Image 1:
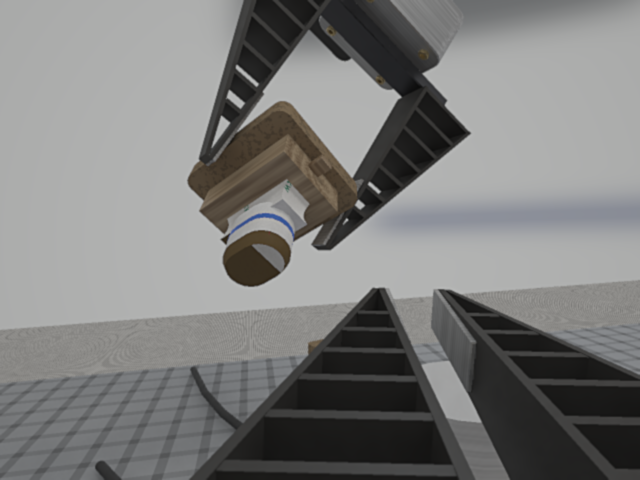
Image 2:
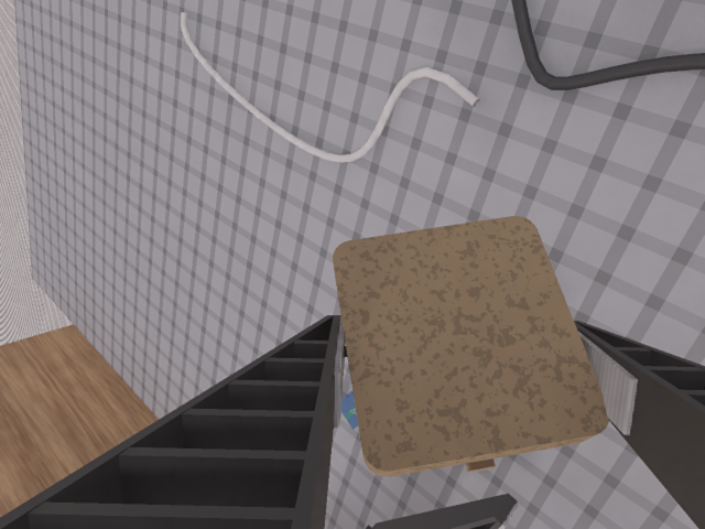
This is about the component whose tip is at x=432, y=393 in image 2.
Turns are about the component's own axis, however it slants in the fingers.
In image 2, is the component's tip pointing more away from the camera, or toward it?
away
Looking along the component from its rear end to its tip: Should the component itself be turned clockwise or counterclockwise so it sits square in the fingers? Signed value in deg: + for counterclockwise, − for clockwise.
-10
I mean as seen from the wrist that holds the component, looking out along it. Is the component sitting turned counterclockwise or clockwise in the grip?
counterclockwise
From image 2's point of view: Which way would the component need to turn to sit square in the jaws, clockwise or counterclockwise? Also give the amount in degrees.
clockwise, 10 deg
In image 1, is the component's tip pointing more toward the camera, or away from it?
toward
